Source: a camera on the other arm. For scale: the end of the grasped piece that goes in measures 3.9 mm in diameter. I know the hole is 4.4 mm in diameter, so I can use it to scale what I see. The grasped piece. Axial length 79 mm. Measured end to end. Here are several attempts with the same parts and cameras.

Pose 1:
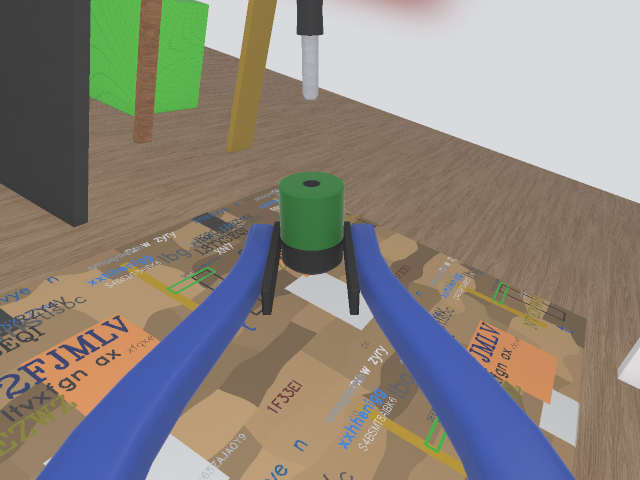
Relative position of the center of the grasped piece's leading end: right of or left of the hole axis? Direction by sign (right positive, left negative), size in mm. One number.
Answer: 0
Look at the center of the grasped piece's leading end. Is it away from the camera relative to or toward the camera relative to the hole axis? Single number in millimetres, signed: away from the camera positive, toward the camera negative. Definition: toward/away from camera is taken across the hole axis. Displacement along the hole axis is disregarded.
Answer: 0
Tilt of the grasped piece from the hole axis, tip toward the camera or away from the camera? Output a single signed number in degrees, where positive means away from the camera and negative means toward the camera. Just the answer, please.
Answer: 0
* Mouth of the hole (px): (311, 183)
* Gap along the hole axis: 22 mm

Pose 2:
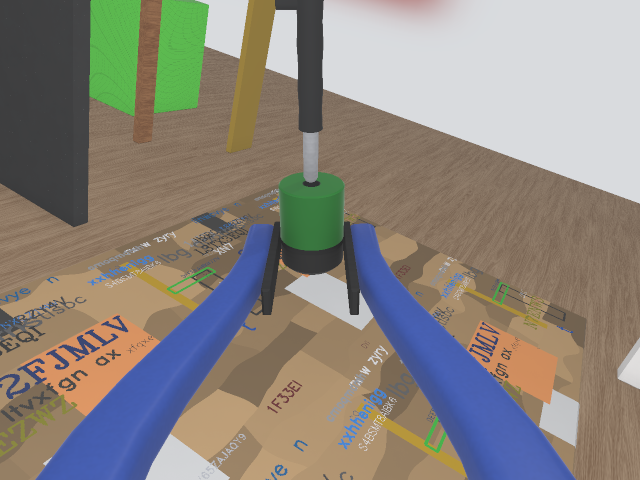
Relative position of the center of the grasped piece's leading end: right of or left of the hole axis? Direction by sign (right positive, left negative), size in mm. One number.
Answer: 0
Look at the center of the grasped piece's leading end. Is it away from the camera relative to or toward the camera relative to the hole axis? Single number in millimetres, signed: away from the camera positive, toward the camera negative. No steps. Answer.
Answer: 2
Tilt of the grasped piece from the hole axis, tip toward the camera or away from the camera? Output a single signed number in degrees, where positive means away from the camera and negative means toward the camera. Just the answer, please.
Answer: 5
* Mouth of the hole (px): (311, 183)
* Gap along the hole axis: 0 mm
